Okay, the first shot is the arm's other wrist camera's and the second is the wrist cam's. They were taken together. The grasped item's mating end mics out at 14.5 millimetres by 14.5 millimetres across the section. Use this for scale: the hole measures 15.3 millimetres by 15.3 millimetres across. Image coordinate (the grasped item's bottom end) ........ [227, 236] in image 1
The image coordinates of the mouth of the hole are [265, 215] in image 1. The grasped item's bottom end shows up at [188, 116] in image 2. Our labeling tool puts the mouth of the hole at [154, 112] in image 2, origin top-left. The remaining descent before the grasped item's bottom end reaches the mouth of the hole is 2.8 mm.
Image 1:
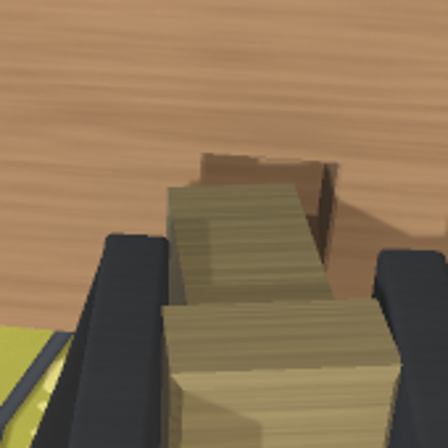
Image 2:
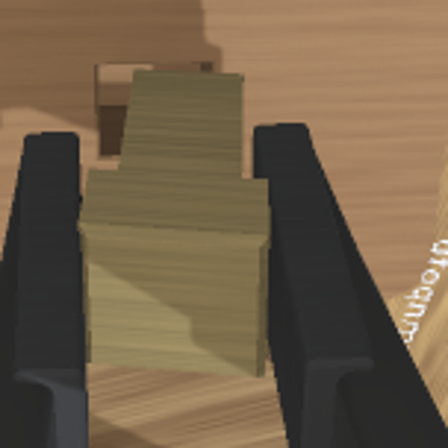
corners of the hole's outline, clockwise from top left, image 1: [205, 156], [339, 166], [323, 272], [197, 261]
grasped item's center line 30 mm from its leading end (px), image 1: [273, 429]
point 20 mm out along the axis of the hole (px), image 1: [269, 328]
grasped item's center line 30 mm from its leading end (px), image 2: [174, 282]
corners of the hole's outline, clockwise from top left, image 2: [98, 66], [212, 64], [208, 156], [98, 158]
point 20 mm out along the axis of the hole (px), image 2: [166, 214]
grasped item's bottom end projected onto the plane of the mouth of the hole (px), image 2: [186, 103]
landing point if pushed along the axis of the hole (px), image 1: [227, 222]

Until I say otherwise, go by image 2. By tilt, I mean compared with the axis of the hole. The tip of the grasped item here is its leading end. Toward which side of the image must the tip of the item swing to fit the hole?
Left

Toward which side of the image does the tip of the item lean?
Right

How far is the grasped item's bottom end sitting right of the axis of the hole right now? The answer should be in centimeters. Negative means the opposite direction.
0.5

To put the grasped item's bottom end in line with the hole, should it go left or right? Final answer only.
left

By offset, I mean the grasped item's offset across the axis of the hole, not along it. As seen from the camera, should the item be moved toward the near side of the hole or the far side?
far

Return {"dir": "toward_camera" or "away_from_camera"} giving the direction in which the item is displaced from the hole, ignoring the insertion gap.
{"dir": "toward_camera"}
